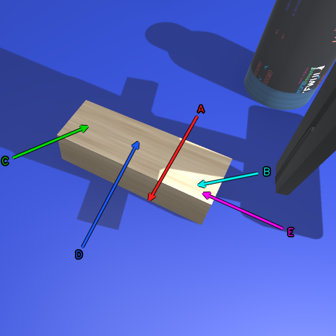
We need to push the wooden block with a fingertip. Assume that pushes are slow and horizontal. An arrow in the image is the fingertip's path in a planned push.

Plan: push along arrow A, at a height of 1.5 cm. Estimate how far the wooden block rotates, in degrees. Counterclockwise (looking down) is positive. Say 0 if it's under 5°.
-50
